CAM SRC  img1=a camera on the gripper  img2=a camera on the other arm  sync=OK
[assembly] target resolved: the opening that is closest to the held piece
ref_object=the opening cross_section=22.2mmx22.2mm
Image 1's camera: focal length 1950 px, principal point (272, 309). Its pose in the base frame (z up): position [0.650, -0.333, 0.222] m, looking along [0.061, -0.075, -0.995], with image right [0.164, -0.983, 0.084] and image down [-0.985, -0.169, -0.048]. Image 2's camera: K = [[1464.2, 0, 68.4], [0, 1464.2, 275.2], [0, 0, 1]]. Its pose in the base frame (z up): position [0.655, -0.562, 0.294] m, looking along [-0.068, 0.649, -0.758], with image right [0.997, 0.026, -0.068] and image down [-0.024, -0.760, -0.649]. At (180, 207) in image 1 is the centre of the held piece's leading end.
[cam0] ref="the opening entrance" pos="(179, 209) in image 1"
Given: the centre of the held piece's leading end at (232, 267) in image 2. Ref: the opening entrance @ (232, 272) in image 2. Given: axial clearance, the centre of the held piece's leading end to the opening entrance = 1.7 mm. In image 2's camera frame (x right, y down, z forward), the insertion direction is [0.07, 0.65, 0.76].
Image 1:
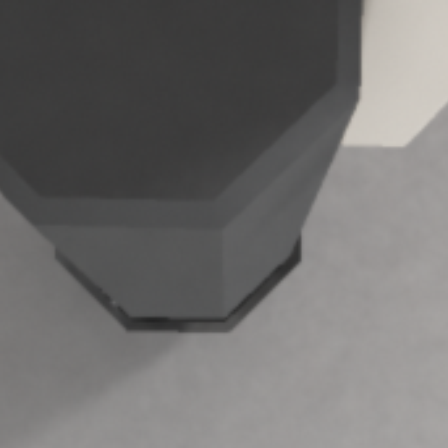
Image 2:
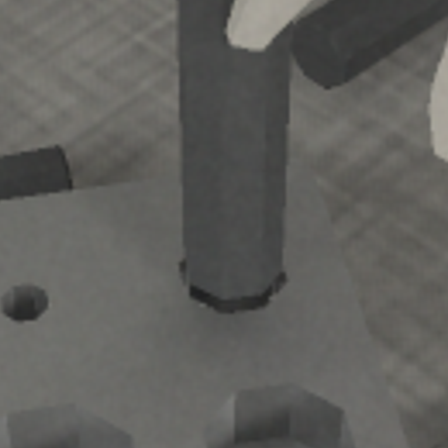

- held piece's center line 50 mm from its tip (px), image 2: (233, 101)
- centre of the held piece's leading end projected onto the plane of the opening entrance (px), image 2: (232, 272)
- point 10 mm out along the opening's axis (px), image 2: (233, 243)
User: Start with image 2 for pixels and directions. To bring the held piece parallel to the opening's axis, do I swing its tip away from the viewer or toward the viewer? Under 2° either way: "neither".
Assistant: away
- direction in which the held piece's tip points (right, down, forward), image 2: [0.08, 0.69, 0.72]
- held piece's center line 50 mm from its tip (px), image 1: (164, 137)
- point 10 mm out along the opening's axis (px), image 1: (183, 198)
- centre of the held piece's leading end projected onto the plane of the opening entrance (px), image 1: (179, 209)
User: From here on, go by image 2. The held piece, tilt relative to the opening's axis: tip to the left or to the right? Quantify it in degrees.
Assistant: right, 1°
